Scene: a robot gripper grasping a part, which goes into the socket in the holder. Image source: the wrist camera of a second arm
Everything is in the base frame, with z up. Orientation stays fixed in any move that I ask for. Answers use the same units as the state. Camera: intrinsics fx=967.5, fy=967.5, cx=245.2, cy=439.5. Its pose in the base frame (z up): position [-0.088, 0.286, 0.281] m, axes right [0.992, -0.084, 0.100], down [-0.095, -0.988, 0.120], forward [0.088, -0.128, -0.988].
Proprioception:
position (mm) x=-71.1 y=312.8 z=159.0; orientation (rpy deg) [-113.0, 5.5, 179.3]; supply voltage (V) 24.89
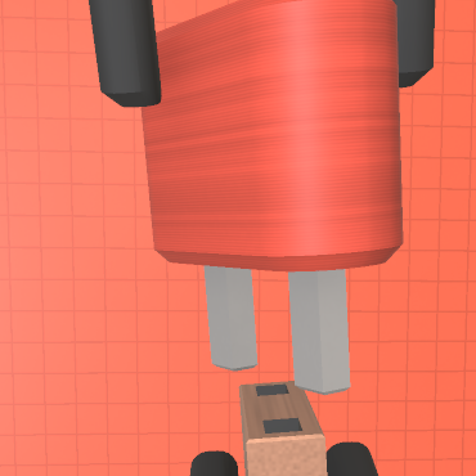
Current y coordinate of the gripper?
312.8 mm
